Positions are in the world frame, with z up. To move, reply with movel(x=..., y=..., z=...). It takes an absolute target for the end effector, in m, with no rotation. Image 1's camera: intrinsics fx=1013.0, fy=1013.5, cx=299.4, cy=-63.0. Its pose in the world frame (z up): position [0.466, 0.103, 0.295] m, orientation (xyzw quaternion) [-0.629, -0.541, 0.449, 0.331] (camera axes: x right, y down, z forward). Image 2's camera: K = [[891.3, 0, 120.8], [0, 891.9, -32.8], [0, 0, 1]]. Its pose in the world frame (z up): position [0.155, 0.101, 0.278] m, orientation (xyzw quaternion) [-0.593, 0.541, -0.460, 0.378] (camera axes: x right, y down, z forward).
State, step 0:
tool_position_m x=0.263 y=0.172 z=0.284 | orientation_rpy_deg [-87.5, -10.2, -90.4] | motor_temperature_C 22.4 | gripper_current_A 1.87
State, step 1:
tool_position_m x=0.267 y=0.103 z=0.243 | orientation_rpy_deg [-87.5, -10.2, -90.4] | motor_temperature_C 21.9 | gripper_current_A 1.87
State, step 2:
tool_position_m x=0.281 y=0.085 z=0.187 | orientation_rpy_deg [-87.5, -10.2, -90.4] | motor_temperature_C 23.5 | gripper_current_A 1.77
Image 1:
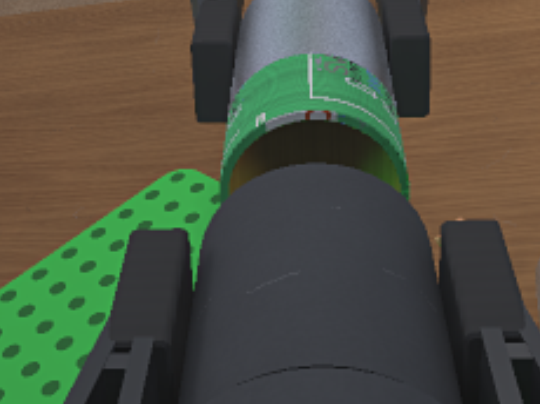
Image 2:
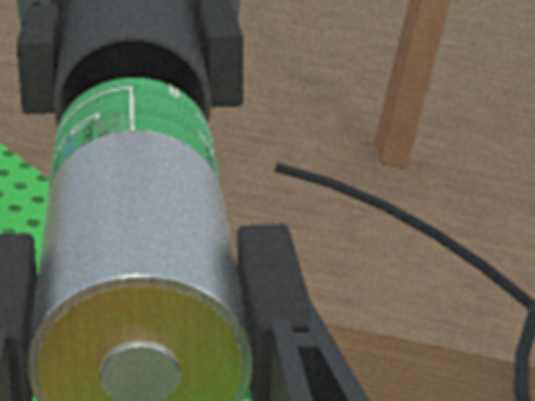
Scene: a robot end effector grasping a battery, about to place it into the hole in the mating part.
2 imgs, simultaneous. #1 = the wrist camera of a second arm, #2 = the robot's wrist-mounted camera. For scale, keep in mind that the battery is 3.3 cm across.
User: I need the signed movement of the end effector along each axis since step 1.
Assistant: x=0.014 y=-0.018 z=-0.056
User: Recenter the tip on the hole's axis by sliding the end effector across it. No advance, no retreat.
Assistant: movel(x=0.281, y=0.085, z=0.187)
